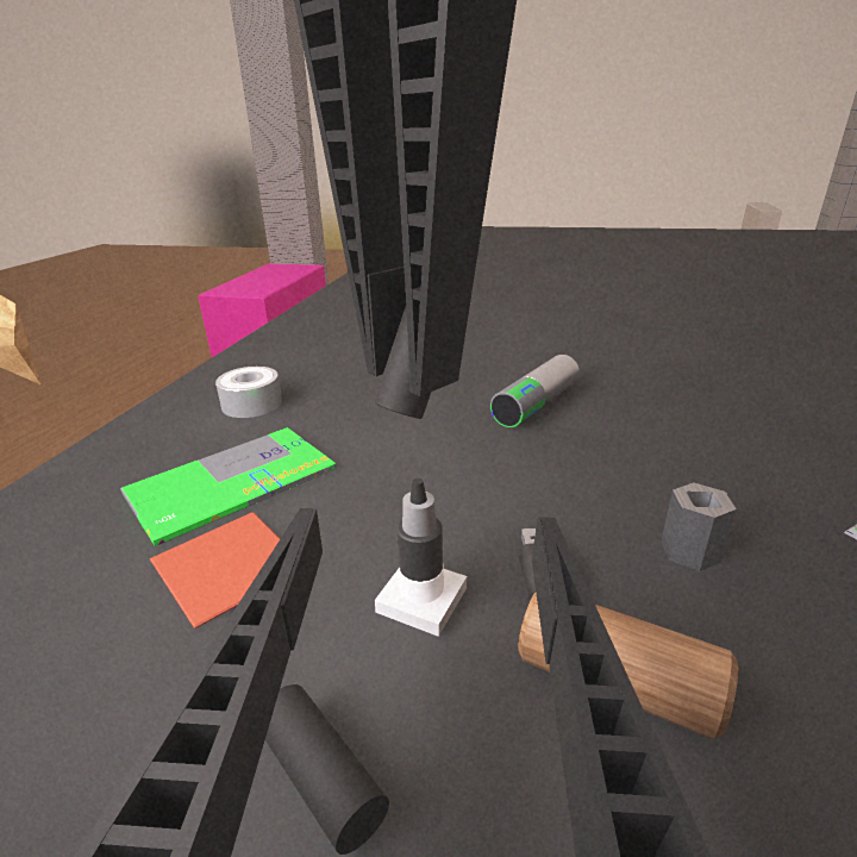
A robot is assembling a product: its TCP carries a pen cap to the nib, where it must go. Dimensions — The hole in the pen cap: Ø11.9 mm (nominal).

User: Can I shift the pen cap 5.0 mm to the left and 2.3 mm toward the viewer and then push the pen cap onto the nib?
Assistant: No. That move goes the wrong way. Tilt the pen cap's tail end 21.2 degrees to the left and 21.2 degrees toward the viewer, pivoting on its leading end. Move the pen cap 5.0 mm to the right and 2.3 mm toward the viewer. Then push it straight on.
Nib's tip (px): (417,481)
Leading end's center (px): (398,410)
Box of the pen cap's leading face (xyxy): [374, 402, 422, 419]
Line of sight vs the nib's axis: 55.9 degrees
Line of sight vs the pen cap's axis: 84.5 degrees
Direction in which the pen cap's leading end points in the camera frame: [-0.32, 0.94, 0.11]
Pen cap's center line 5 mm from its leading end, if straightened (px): (397,395)
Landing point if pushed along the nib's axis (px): (401,477)
